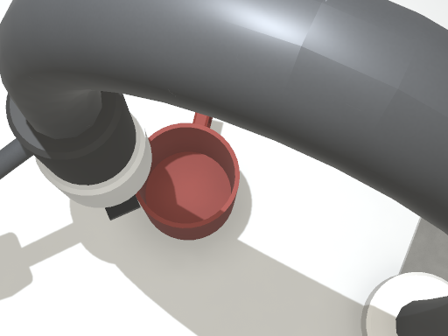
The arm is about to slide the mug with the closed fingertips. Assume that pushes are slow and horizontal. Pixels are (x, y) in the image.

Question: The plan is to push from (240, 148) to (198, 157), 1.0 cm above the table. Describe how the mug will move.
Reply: It slides, and turns counterclockwise by about 10° (seen from above).
